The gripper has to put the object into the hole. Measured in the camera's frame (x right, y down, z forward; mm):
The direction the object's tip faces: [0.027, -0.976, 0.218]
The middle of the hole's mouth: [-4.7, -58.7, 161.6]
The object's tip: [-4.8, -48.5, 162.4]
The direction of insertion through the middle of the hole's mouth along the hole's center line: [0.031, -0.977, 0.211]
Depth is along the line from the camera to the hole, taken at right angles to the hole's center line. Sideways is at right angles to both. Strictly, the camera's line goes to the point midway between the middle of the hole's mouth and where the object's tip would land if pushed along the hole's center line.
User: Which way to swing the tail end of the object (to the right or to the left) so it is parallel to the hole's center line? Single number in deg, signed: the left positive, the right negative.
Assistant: 0

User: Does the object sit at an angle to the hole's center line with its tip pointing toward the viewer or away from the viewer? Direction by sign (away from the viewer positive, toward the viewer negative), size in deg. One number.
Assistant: 0

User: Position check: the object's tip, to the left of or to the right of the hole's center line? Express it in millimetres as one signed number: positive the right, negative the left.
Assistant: 0.3

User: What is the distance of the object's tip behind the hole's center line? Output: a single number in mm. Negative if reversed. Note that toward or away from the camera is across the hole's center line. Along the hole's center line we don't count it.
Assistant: 3.0
